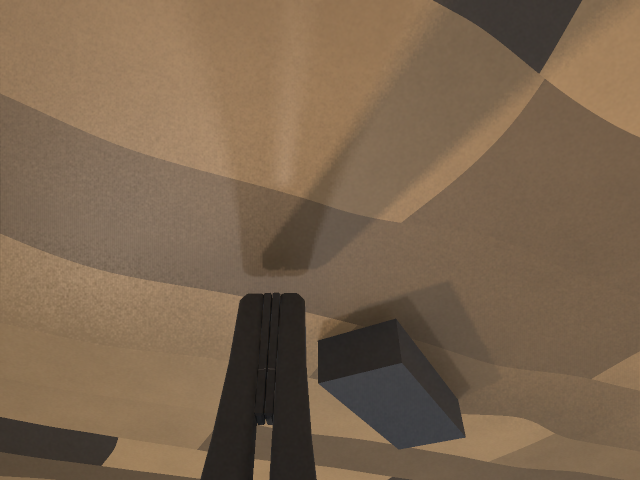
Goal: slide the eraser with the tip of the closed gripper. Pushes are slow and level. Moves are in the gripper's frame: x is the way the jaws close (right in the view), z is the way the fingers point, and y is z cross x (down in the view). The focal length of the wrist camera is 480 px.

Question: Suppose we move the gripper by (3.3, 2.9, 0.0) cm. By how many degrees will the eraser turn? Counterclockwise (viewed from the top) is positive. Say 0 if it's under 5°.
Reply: -20

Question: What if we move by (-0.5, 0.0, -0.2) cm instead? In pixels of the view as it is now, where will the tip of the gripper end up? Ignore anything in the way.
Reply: (248, 305)
